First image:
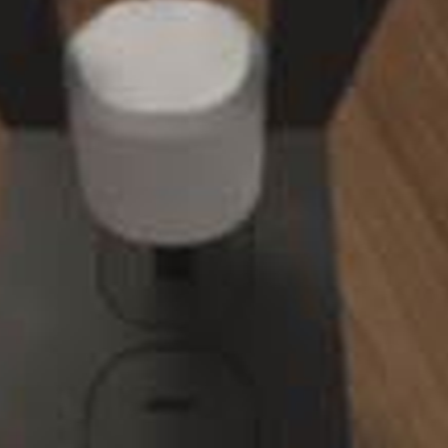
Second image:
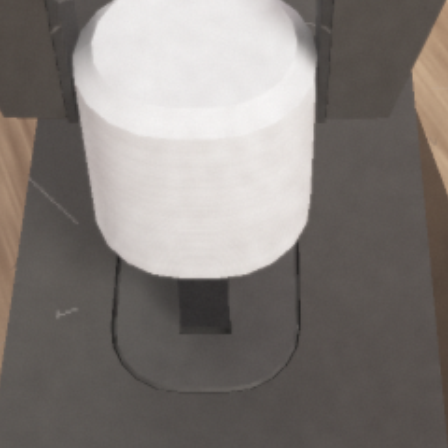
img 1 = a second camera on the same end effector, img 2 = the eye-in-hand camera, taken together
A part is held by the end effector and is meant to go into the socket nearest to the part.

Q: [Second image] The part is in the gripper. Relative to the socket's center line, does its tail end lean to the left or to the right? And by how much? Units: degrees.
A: Right, 0.4°

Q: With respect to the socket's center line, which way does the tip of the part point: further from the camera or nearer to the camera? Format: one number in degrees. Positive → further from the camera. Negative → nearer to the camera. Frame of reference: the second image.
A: -2.1

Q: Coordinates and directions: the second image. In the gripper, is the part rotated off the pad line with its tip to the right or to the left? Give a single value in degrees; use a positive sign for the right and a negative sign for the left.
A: -0.2
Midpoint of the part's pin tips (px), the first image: (176, 239)
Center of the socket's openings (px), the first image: (176, 240)
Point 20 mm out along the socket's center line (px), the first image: (172, 169)
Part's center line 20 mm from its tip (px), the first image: (172, 172)
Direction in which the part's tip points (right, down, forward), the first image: [0.00, 0.62, 0.79]
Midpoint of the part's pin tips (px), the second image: (206, 283)
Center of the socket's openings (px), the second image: (207, 285)
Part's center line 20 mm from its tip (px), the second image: (202, 195)
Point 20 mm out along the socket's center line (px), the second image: (201, 202)
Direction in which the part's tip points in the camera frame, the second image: [0.00, 0.67, 0.74]
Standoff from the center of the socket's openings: 0.4 mm
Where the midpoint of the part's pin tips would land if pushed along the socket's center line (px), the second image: (206, 284)
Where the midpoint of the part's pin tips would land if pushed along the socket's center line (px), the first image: (176, 241)
